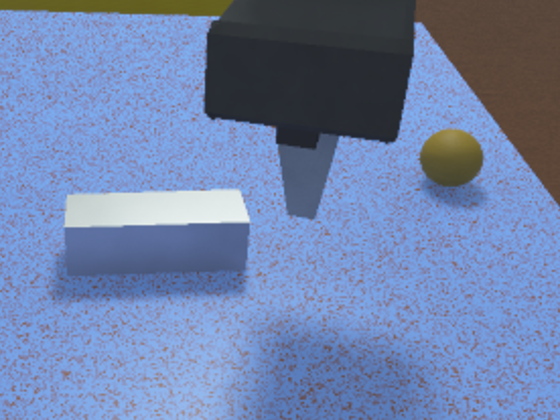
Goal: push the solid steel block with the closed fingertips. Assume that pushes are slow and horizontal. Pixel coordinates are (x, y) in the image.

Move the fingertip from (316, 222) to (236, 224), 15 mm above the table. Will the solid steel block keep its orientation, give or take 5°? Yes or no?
Yes
